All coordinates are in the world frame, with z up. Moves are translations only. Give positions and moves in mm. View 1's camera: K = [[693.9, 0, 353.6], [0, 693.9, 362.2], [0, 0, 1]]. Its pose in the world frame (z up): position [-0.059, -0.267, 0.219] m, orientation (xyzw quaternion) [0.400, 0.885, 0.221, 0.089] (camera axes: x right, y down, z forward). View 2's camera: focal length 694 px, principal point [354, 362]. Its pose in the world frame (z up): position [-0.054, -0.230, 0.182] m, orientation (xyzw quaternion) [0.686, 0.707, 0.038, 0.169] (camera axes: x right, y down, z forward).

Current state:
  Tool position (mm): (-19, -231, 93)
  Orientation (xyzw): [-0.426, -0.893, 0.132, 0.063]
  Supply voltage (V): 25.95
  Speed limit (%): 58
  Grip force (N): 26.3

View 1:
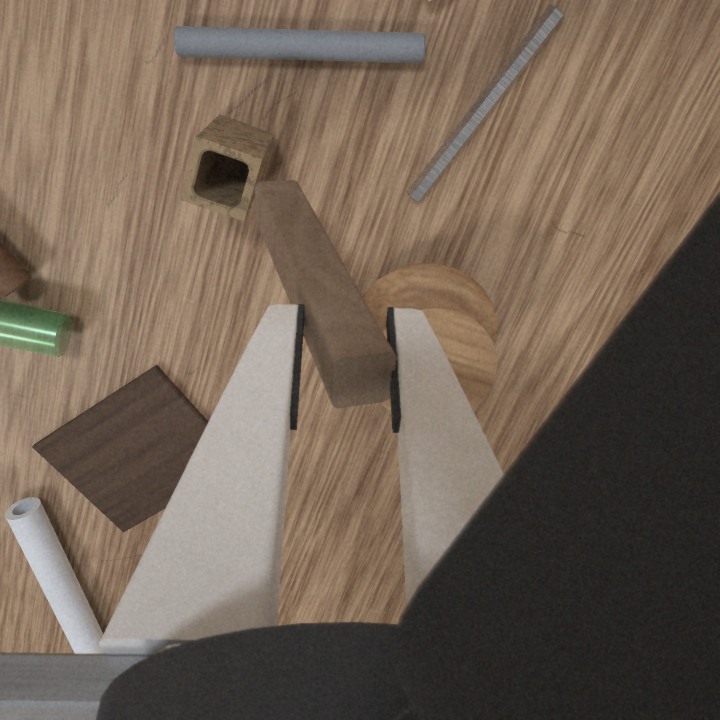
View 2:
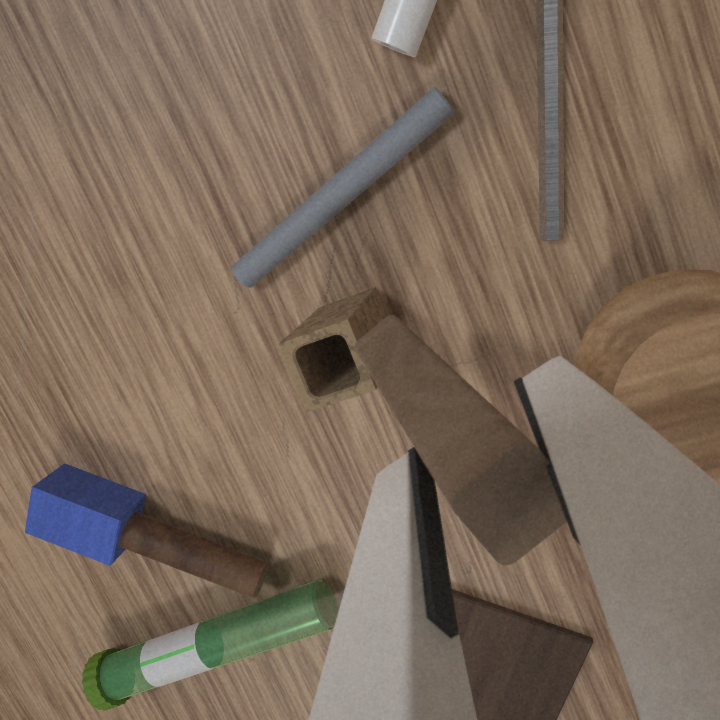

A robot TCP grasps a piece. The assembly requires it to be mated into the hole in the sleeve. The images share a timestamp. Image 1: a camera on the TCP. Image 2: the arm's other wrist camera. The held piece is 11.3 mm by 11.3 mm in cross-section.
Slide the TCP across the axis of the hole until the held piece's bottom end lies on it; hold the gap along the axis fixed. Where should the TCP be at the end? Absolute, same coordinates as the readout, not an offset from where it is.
(-13, -245, 93)
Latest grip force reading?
26.3 N
